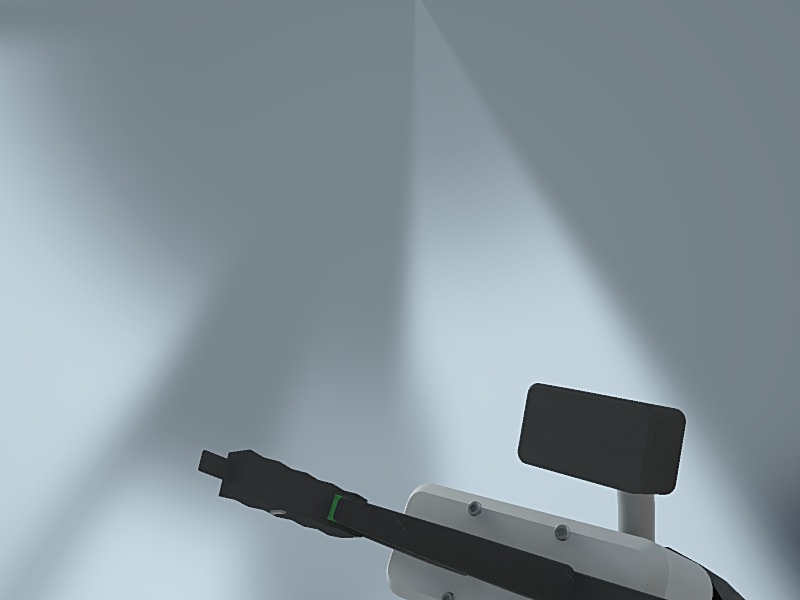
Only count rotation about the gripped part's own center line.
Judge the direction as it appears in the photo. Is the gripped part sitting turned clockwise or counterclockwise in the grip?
Counterclockwise
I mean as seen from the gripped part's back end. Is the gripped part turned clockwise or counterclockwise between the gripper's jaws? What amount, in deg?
Clockwise, 15 degrees
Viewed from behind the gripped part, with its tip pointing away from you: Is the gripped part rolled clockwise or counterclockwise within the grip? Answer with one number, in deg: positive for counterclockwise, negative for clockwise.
-15
